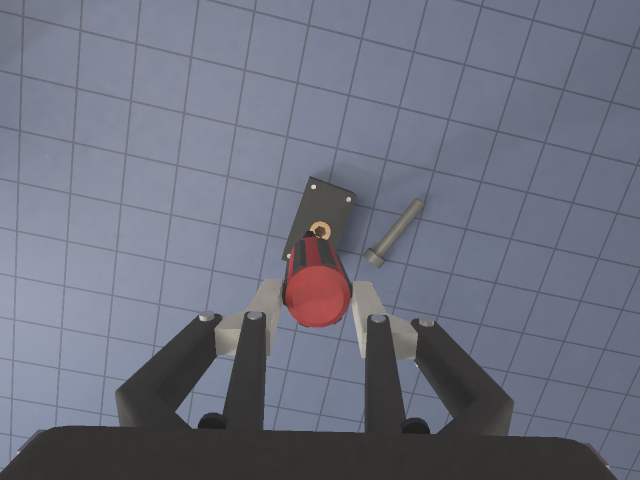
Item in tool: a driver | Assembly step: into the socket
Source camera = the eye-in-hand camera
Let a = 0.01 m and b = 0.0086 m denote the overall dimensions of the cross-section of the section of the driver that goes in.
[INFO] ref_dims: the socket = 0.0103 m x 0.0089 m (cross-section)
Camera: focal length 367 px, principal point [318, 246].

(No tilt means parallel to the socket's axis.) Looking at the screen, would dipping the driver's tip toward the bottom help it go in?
No
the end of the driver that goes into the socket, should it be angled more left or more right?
right
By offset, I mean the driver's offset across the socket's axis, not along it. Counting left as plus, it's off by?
8.8 mm
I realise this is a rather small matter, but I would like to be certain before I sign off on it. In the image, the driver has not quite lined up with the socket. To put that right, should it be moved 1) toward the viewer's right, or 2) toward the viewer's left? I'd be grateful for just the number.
1
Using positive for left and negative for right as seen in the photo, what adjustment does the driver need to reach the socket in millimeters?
-8.8 mm
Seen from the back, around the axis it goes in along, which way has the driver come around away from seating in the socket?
Counterclockwise
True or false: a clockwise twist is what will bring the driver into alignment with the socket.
True
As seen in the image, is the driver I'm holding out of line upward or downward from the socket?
upward
